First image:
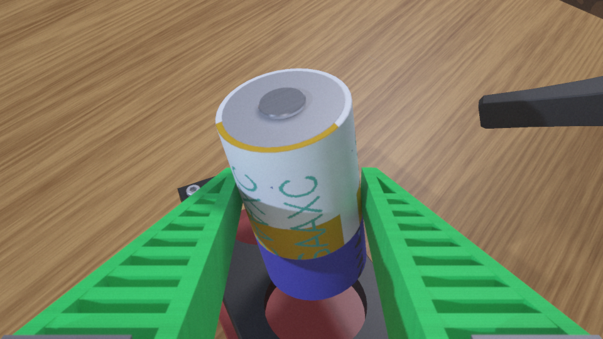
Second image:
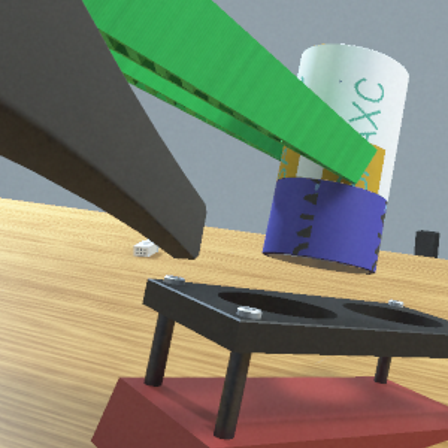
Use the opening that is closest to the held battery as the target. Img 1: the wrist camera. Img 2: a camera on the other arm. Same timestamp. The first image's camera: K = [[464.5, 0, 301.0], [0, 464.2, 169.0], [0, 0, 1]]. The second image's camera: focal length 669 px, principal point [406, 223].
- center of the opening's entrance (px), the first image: [315, 301]
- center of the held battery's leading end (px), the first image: [315, 256]
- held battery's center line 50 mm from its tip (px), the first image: [290, 140]
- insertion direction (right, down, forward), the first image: [0.00, 0.72, 0.70]
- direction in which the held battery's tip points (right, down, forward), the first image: [0.15, 0.72, 0.68]
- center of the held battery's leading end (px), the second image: [319, 264]
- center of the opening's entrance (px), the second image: [278, 304]
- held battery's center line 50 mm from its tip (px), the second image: [349, 101]
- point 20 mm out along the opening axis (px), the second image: [293, 236]
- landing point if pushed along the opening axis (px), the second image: [309, 309]
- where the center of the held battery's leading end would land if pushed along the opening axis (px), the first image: [315, 278]

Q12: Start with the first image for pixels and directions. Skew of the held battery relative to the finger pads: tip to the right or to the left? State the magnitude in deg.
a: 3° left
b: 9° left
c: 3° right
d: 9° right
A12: d

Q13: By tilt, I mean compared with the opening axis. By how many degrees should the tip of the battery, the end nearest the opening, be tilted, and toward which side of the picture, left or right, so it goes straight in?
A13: 9° to the left

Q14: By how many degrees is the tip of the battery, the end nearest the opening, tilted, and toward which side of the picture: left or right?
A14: 9° to the right

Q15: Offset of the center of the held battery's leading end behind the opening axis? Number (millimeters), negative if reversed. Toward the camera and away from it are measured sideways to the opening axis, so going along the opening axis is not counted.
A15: 9.0

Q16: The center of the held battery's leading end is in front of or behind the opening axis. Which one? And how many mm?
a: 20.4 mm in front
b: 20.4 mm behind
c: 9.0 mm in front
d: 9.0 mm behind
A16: d

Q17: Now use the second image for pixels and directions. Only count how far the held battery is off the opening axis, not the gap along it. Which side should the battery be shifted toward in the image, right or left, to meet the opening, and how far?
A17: Left, 8.9 mm

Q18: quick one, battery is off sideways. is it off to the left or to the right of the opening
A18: to the right
